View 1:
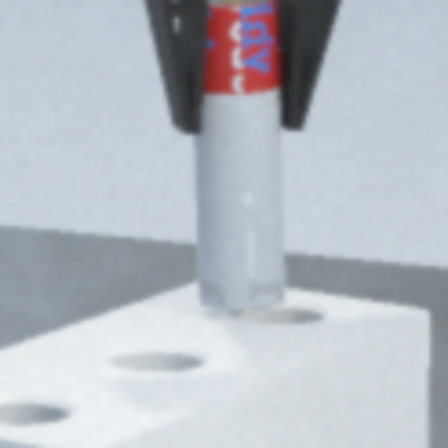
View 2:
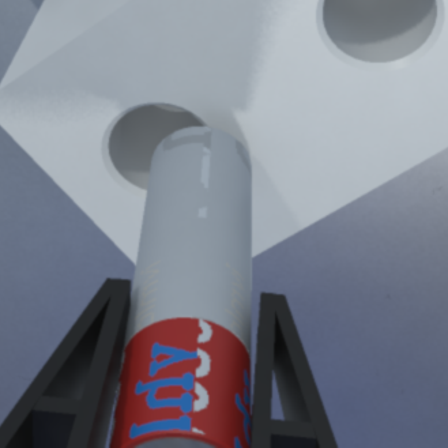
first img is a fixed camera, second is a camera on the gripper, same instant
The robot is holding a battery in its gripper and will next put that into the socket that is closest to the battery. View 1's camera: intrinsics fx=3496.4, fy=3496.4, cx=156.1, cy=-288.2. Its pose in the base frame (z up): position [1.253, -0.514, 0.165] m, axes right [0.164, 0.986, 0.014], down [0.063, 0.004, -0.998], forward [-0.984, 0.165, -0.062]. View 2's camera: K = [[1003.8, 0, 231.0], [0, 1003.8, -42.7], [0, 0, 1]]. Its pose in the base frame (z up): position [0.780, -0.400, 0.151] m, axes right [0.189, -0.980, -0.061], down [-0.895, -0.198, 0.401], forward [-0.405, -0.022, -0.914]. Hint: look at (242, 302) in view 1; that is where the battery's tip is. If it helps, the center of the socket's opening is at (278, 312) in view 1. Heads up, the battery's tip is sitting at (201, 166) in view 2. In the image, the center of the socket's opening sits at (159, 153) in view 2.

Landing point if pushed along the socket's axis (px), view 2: (202, 158)
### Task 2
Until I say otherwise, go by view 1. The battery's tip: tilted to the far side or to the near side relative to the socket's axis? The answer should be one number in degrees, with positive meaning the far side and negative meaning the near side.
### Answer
-1
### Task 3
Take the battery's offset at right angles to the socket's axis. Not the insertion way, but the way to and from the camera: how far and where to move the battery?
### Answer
1.8 mm farther from the camera
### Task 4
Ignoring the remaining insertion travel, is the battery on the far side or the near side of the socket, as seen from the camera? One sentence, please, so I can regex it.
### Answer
It is on the near side.
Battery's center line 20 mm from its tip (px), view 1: (238, 181)
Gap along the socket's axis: 2.0 mm
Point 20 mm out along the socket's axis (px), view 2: (139, 245)
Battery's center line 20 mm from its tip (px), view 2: (194, 266)
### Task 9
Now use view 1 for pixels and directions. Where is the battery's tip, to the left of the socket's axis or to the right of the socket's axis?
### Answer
Left
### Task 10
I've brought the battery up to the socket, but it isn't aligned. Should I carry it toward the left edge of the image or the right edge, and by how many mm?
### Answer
The right edge, 5.9 mm
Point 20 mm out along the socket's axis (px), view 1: (280, 192)
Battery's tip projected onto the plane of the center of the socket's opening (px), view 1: (242, 313)
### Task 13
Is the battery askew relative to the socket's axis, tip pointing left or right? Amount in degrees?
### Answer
3 degrees right
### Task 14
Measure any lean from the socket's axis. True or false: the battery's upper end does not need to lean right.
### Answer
false
